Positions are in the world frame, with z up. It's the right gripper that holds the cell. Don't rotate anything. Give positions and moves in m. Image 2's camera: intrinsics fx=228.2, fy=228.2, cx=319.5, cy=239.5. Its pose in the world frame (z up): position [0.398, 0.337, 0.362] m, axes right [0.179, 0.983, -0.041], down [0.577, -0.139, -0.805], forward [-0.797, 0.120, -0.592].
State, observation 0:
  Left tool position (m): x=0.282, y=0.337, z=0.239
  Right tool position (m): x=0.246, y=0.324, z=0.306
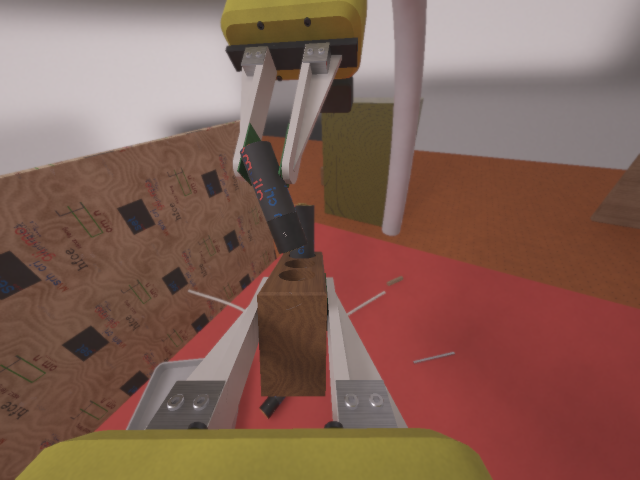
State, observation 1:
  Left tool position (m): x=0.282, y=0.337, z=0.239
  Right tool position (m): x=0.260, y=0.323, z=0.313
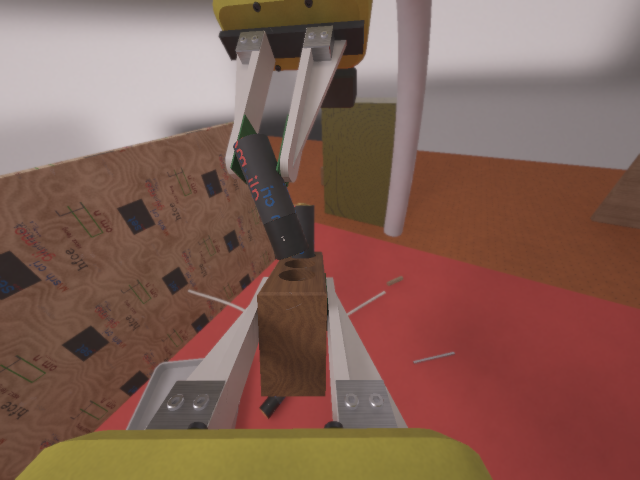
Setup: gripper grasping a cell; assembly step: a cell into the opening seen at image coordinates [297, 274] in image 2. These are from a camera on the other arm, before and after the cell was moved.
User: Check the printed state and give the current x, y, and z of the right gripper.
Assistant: x=0.260, y=0.323, z=0.313
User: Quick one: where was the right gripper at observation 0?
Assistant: x=0.246, y=0.324, z=0.306
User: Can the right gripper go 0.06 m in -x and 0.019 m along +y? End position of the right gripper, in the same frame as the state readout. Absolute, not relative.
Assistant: x=0.200, y=0.342, z=0.313
